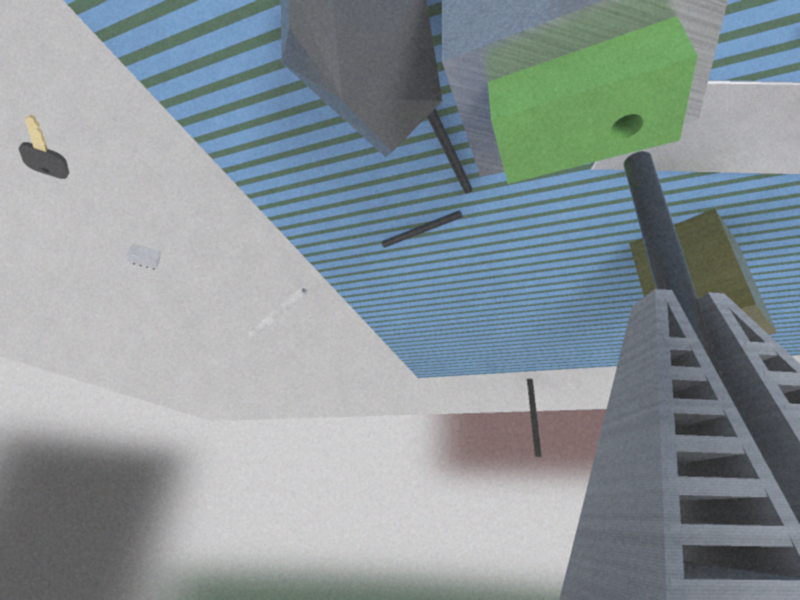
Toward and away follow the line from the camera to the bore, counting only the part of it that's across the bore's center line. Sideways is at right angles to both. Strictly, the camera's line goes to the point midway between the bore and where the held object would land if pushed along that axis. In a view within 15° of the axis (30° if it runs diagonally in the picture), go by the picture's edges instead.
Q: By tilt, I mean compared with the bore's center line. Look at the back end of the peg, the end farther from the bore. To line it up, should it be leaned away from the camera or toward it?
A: Away
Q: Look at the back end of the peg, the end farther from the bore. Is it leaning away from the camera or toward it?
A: Toward it
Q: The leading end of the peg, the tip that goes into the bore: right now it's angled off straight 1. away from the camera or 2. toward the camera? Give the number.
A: 1
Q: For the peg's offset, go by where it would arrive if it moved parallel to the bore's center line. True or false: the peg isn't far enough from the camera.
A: True
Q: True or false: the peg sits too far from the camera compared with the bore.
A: False
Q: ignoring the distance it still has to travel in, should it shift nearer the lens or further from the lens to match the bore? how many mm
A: further from the lens, 3.7 mm
